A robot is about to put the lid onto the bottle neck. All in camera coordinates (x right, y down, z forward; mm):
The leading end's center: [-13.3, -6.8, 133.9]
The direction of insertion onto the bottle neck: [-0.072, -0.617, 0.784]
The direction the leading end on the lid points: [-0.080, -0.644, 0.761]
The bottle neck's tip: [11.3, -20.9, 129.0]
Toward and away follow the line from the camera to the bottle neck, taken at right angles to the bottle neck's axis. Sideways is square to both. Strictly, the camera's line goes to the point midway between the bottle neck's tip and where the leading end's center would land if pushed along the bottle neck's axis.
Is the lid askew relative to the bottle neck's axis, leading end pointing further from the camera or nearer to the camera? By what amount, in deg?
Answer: 2 degrees nearer
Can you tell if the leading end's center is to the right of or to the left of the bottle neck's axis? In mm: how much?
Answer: 26.1 mm left
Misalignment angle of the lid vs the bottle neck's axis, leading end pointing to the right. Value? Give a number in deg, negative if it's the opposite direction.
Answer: 0
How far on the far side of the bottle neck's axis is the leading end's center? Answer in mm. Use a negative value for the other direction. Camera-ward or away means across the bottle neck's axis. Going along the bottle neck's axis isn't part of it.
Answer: 11.6
